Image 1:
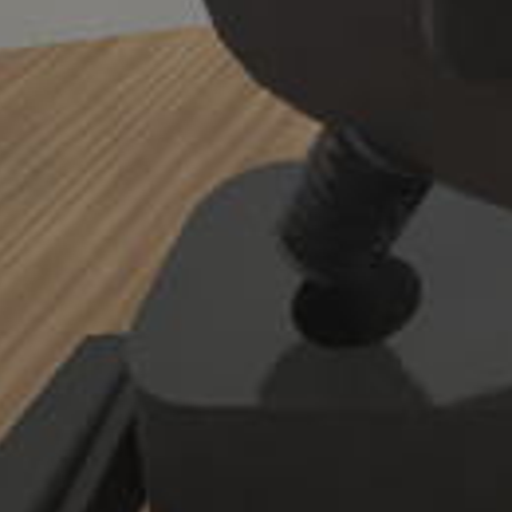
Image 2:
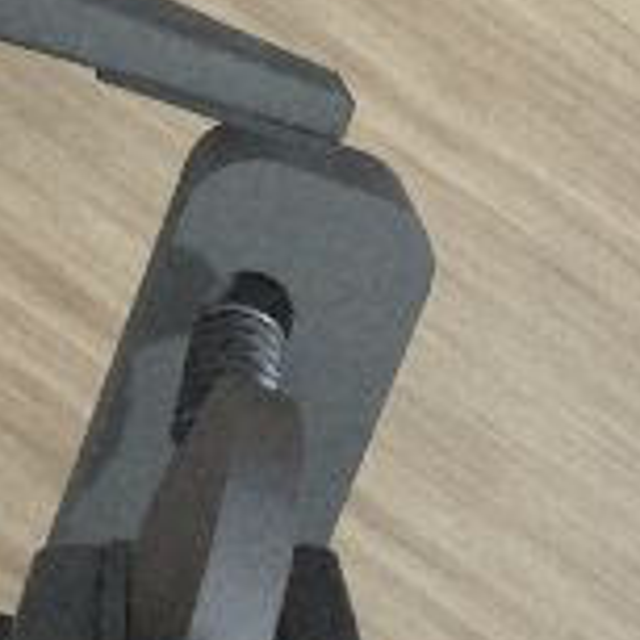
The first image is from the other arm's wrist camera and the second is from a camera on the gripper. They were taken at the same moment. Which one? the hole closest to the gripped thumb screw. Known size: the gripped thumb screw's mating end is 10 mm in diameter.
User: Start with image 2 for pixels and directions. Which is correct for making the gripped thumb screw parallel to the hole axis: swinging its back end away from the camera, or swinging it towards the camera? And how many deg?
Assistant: Towards, 28°
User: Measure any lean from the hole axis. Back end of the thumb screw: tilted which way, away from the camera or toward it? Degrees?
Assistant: Away from the camera, 28°
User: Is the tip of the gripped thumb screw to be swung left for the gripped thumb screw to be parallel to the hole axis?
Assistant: Yes
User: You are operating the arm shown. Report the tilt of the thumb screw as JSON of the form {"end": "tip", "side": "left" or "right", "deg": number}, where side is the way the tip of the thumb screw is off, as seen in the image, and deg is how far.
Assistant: {"end": "tip", "side": "right", "deg": 14}
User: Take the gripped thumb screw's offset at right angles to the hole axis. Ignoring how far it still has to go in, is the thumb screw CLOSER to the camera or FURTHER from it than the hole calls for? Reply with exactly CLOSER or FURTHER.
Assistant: CLOSER
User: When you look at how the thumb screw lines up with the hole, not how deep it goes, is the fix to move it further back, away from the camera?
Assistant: Yes
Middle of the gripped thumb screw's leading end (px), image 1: [325, 237]
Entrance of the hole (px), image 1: [357, 297]
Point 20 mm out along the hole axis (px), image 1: [342, 89]
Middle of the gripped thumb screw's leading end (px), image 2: [240, 330]
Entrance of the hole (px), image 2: [245, 316]
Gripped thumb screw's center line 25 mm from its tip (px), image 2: [190, 577]
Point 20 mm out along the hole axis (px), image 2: [254, 417]
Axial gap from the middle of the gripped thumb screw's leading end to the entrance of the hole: 7 mm
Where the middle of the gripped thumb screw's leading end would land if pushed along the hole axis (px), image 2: [237, 297]
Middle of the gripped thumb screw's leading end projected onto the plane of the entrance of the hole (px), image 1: [331, 312]
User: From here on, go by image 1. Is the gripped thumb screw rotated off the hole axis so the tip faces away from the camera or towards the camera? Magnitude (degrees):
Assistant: Away, 11°
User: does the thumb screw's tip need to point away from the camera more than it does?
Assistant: no
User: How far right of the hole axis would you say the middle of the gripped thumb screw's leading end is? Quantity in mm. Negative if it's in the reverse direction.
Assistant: -2
